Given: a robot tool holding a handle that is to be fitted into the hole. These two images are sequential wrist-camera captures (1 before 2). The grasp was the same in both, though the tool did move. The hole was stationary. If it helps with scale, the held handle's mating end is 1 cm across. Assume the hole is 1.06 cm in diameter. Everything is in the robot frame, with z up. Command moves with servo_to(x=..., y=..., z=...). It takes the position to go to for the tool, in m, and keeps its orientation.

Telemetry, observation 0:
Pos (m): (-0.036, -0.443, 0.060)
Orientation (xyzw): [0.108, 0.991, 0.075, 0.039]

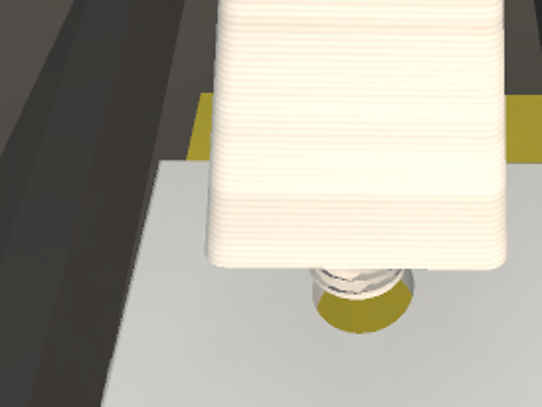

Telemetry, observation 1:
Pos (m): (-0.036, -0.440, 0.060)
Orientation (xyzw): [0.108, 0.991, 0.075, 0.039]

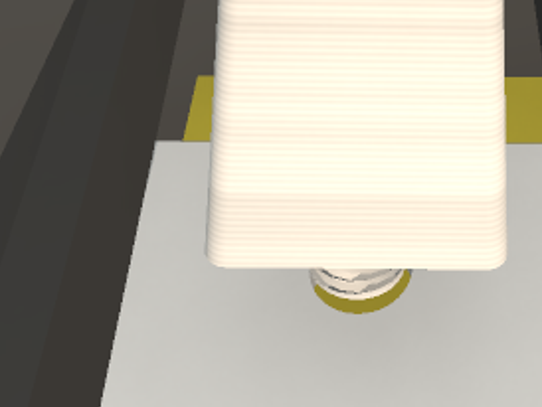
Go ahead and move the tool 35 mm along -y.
servo_to(x=-0.036, y=-0.475, z=0.060)
